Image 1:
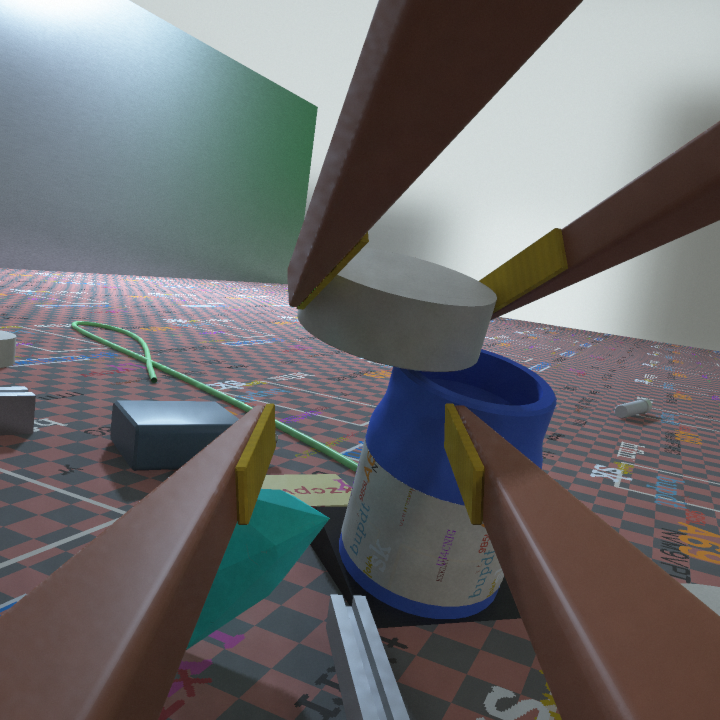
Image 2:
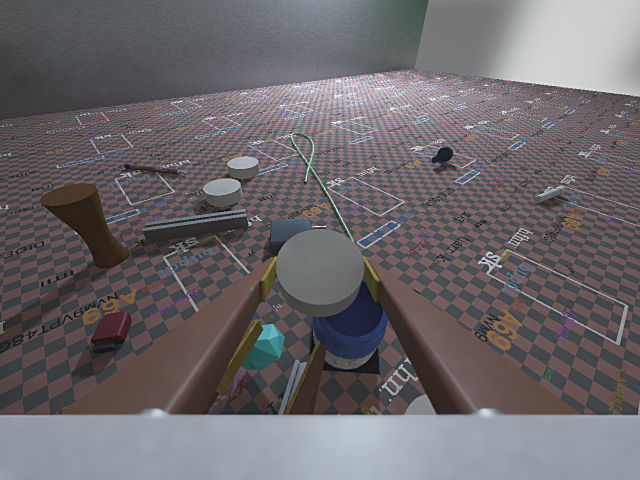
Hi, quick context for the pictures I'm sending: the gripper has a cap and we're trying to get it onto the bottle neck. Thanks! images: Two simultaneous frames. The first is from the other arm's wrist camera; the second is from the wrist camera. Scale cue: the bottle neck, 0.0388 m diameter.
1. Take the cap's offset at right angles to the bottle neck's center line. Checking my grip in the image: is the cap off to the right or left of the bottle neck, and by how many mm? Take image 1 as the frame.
Left, 23 mm
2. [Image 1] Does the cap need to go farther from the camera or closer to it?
Closer to the camera, by 4 mm.
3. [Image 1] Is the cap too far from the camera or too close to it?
Too far from the camera, by 4 mm.
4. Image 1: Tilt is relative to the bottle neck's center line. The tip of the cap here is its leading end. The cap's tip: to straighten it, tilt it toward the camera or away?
Away, by 2°.
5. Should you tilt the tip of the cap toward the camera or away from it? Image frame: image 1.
away
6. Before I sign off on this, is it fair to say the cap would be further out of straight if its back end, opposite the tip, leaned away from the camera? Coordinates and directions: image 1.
Yes
